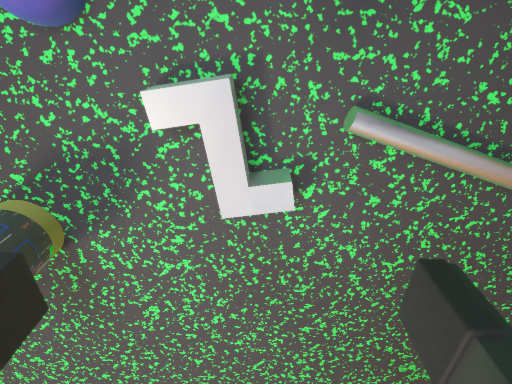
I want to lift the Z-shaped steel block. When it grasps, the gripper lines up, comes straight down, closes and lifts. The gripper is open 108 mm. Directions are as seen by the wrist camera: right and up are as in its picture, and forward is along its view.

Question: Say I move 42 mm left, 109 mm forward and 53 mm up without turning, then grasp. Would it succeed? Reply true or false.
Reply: true

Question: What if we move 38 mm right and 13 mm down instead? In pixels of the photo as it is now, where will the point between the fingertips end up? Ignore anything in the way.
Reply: (350, 330)

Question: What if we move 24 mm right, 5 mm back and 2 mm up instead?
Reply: (306, 285)
